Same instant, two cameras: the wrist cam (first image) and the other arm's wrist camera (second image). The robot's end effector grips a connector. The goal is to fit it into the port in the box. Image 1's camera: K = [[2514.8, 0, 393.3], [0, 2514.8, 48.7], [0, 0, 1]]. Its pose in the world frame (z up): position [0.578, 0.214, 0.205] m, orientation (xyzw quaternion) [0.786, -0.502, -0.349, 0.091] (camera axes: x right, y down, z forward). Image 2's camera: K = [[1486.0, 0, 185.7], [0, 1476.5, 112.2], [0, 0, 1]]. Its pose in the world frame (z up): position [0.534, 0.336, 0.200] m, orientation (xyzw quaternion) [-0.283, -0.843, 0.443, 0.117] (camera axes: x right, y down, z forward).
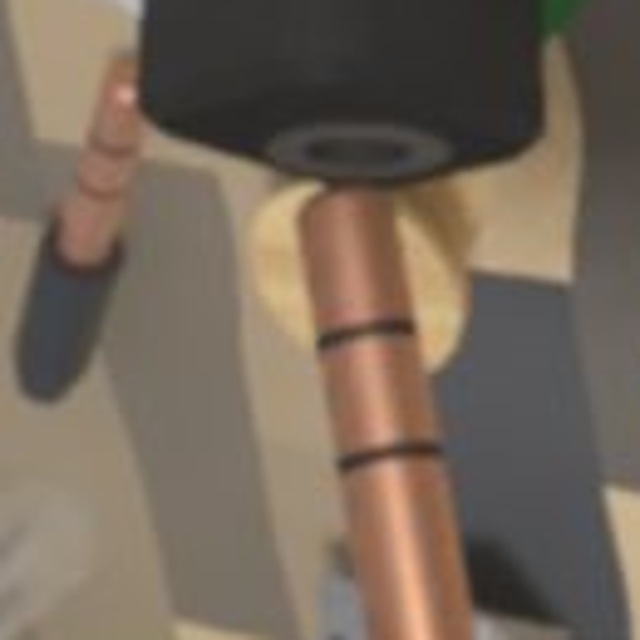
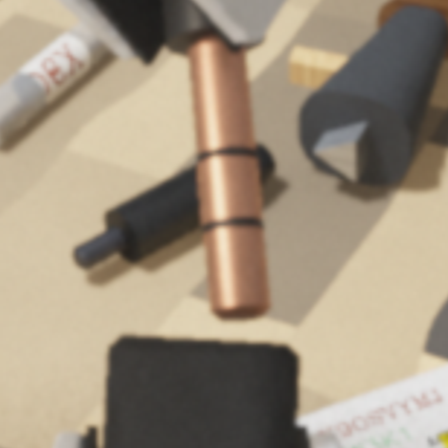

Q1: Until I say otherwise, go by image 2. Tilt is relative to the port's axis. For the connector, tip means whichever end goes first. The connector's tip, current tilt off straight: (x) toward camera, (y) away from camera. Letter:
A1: x

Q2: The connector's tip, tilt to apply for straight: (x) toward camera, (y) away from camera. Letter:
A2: y

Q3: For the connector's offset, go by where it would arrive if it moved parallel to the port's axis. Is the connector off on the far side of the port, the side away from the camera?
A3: Yes

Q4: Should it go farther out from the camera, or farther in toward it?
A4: Farther in toward the camera, 0.7 mm.

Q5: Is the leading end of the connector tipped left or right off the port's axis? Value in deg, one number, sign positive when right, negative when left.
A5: 8

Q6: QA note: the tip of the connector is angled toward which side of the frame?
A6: Right

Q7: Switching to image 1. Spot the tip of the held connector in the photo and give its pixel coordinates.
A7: (341, 194)

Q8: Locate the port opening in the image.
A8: (357, 151)

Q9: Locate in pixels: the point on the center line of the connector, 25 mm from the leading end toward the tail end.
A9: (413, 595)

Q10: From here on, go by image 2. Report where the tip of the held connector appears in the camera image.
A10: (241, 319)

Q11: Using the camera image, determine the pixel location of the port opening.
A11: (219, 339)

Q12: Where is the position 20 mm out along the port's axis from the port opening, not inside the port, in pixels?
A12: (229, 145)

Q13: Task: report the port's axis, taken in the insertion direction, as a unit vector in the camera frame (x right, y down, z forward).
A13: [-0.05, 0.99, -0.15]

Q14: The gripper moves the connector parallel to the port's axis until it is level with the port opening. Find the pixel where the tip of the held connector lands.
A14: (240, 340)

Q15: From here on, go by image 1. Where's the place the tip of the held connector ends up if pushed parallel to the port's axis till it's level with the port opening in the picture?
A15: (341, 160)
